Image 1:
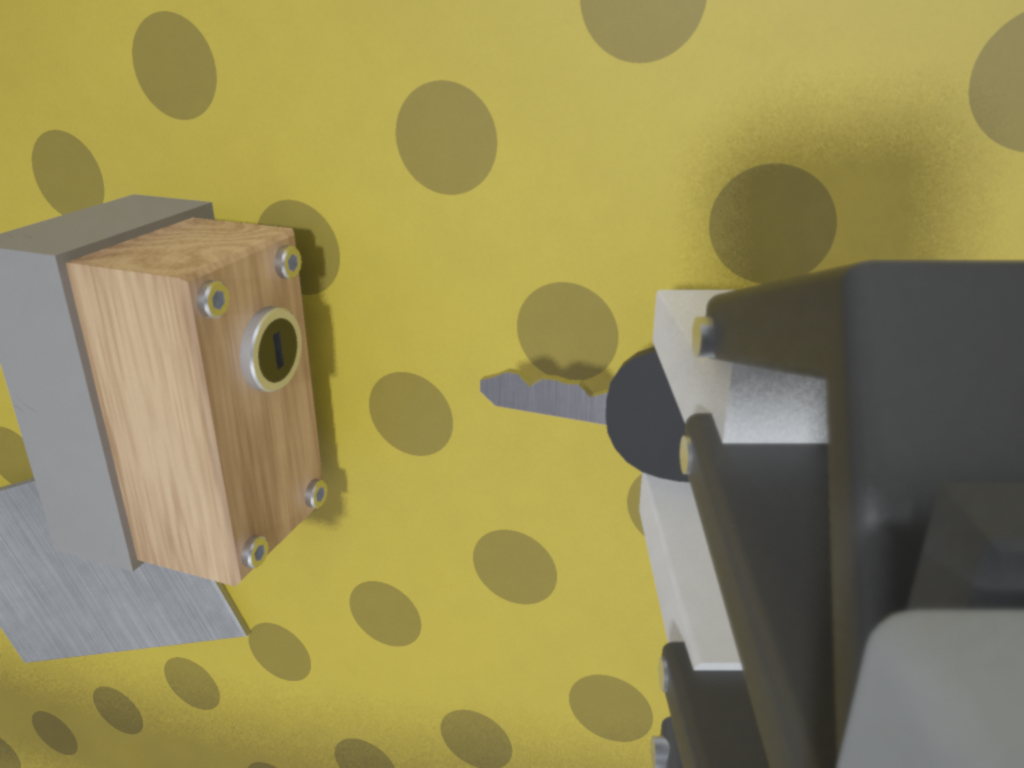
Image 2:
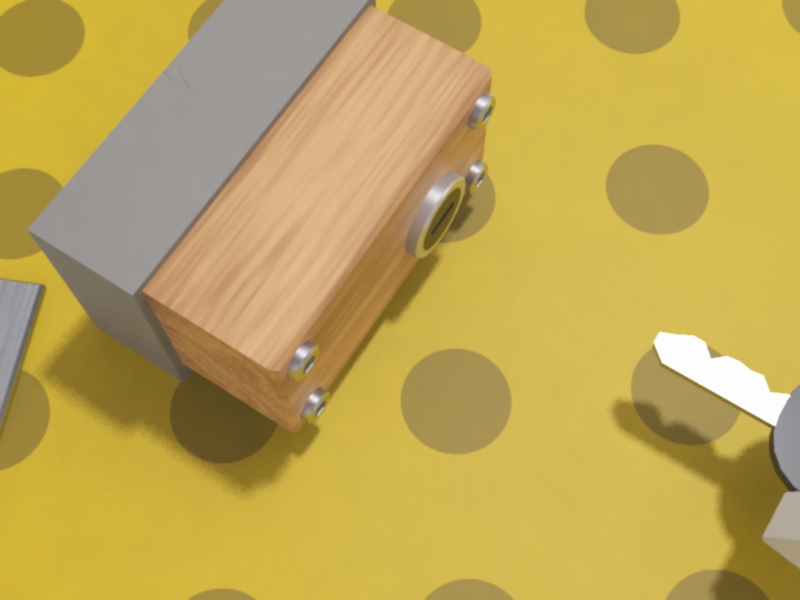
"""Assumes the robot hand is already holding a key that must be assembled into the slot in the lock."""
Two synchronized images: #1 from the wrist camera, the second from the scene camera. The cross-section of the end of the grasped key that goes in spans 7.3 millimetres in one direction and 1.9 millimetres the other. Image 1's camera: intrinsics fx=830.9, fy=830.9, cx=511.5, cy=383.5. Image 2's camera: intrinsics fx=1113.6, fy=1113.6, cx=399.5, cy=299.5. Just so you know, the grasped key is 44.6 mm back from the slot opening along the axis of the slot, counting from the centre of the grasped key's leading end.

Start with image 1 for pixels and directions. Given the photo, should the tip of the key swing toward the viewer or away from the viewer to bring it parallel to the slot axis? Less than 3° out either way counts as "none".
none
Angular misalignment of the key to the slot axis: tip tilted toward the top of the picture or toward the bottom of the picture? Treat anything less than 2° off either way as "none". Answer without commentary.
none
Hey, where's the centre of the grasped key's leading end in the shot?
(481, 383)
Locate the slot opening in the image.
(278, 350)
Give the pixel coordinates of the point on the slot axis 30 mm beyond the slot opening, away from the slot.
(411, 372)
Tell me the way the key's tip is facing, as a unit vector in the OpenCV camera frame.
[-0.94, -0.15, 0.31]
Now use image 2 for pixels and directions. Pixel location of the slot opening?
(442, 219)
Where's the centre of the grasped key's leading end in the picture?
(655, 339)
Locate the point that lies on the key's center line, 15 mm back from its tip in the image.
(732, 382)
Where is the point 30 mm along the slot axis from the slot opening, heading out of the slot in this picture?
(583, 298)
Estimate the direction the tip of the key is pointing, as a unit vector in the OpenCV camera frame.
[-0.84, -0.49, 0.22]
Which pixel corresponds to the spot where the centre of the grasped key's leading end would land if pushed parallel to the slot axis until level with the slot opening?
(442, 219)
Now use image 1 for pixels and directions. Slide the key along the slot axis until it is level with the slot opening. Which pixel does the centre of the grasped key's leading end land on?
(278, 350)
